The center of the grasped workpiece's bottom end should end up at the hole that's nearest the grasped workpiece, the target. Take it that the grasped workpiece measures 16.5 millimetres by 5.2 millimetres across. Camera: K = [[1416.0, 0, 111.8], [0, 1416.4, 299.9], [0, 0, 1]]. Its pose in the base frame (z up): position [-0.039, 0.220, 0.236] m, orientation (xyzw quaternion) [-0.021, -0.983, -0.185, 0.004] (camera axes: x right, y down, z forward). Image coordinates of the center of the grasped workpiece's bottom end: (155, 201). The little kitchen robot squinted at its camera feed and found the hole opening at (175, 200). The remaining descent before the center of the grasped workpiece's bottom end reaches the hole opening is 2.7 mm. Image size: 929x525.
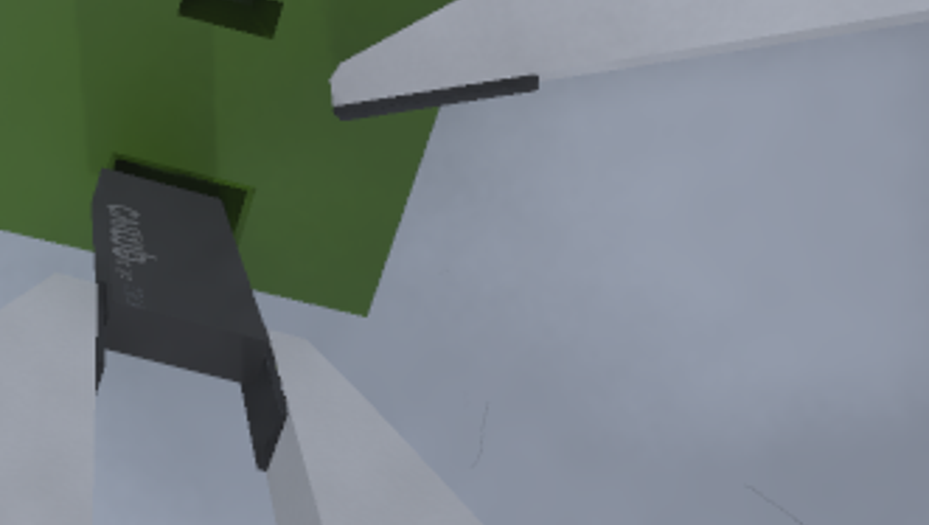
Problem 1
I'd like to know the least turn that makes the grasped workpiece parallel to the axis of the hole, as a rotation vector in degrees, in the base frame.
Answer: [0, 1, 0]
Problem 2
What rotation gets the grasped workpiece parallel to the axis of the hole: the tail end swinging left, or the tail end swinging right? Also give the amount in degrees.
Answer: left, 1°
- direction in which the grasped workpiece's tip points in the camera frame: [-0.03, -0.36, 0.93]
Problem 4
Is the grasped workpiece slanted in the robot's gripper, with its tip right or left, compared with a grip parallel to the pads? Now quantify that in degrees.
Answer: left, 2°
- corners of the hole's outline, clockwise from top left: (116, 159), (248, 192), (233, 240), (103, 208)
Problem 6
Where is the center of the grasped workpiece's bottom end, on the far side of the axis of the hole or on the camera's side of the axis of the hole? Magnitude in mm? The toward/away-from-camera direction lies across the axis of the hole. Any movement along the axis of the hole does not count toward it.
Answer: camera's side, 1.2 mm
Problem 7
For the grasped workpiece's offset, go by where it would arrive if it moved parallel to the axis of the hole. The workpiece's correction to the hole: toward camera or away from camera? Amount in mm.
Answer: Away from camera, 1.2 mm.
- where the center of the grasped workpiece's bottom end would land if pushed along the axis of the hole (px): (155, 195)
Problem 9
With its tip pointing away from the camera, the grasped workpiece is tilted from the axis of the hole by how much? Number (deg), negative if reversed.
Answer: 0
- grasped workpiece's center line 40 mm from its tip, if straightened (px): (172, 313)
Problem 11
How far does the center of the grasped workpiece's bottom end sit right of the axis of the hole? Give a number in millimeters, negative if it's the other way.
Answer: -2.6
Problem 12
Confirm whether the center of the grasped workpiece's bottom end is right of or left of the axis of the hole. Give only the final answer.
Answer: left
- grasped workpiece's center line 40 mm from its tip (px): (178, 312)
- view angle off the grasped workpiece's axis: 17°
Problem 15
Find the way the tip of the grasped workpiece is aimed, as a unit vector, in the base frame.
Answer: [0.02, 0.00, -1.00]
